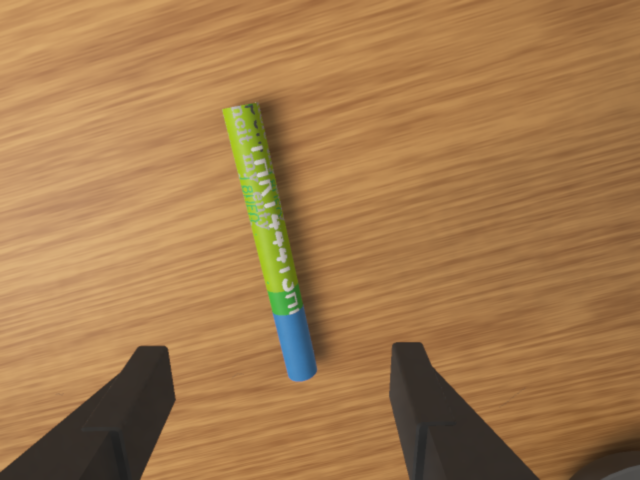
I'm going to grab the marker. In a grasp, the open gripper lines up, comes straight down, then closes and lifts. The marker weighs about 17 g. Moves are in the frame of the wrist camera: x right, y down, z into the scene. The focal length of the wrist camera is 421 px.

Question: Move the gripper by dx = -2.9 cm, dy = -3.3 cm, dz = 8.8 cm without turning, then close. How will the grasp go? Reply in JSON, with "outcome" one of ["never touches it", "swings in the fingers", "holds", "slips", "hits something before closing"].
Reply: {"outcome": "holds"}

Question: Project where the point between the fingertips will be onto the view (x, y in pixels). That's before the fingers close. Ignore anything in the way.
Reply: (239, 247)
